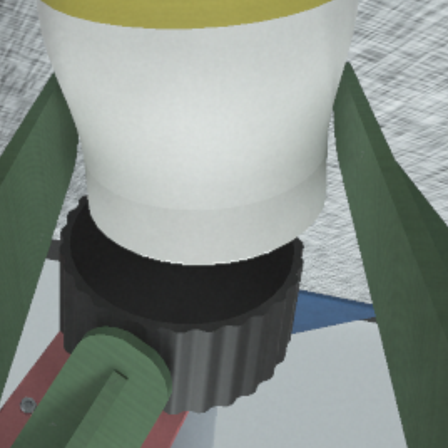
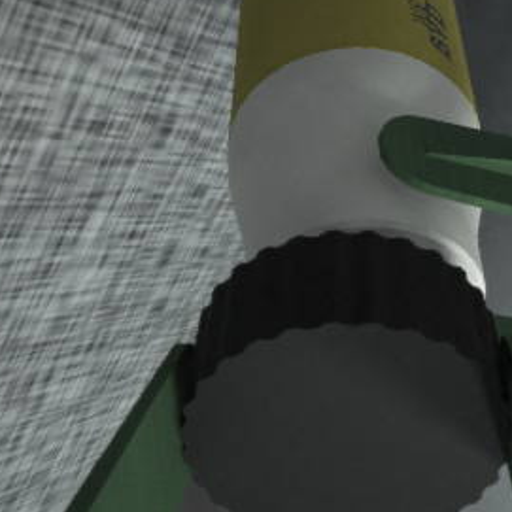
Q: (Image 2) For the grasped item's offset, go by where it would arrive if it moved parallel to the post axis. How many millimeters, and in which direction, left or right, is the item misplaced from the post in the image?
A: 3.4 mm, left
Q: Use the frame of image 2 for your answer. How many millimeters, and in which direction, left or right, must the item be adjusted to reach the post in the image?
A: 3.4 mm, right
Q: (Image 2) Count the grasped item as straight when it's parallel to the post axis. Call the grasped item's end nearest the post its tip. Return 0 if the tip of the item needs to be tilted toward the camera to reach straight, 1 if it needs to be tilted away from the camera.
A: 0
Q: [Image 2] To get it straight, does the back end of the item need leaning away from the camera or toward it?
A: Away from the camera
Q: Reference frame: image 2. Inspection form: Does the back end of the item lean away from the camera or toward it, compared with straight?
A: The back end leans 8° toward the camera.
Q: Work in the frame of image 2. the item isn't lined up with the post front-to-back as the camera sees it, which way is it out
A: forward, toward the camera
